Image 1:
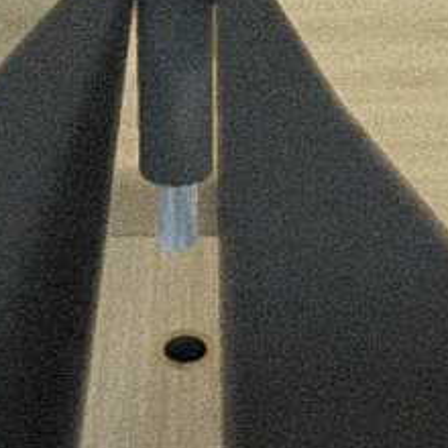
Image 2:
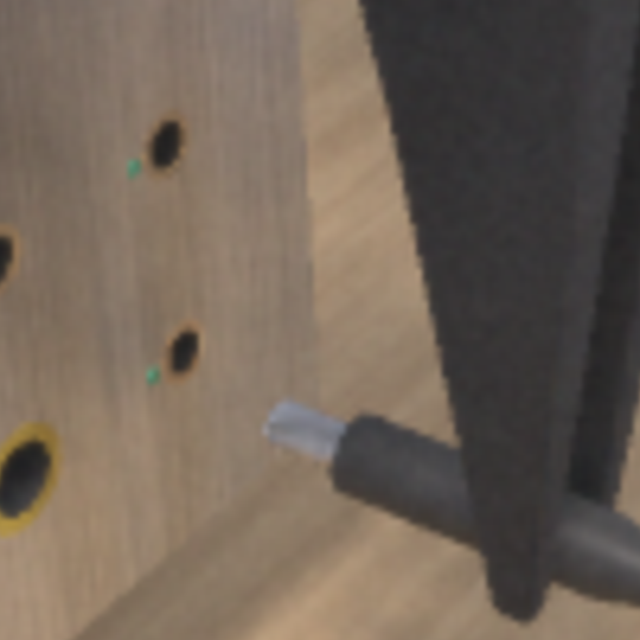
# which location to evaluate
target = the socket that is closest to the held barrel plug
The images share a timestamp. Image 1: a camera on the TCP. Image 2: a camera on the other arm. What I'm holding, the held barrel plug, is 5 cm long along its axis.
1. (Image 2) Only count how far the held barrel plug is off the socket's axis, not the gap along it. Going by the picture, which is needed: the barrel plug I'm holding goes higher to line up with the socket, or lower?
higher
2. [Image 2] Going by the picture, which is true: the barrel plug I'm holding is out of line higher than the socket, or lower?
lower
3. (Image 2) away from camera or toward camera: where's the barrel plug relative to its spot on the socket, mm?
away from camera, 5 mm
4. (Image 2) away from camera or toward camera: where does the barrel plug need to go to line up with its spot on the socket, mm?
toward camera, 5 mm
